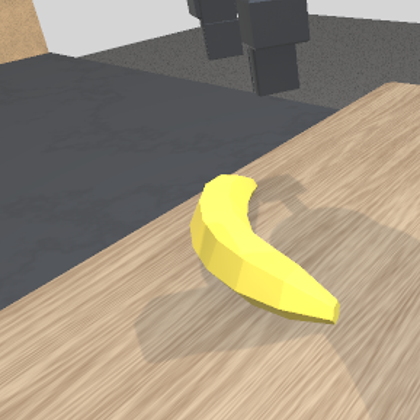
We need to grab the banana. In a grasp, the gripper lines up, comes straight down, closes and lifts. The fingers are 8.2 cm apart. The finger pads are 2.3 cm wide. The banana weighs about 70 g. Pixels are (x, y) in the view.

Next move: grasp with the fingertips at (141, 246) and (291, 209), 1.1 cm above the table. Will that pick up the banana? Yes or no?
Yes
